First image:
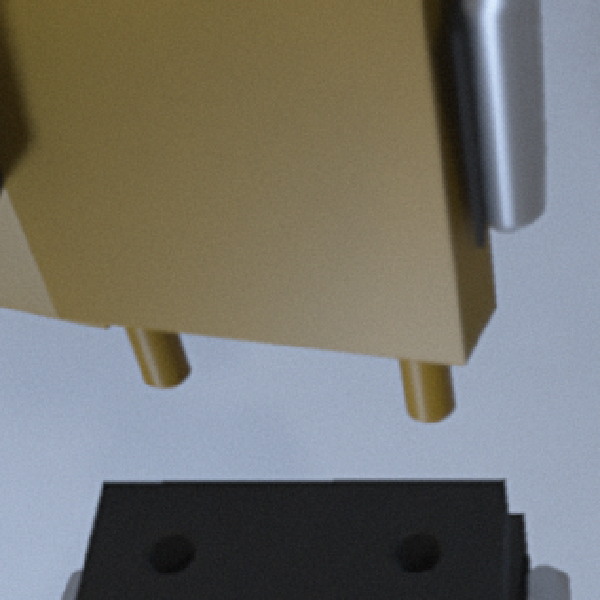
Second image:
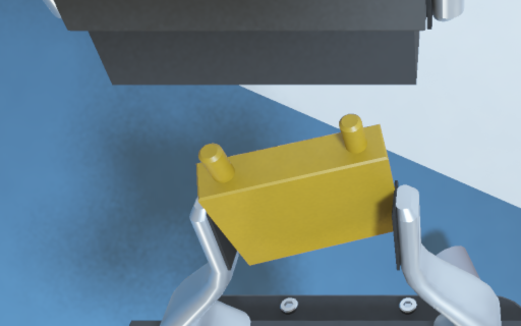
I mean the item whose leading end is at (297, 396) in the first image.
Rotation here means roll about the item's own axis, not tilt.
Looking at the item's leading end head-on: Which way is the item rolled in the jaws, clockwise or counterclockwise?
Counterclockwise

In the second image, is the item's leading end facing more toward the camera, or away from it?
Toward

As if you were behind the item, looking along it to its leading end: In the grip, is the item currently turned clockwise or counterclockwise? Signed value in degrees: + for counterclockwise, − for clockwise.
-14

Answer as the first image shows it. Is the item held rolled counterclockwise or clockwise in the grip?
Clockwise
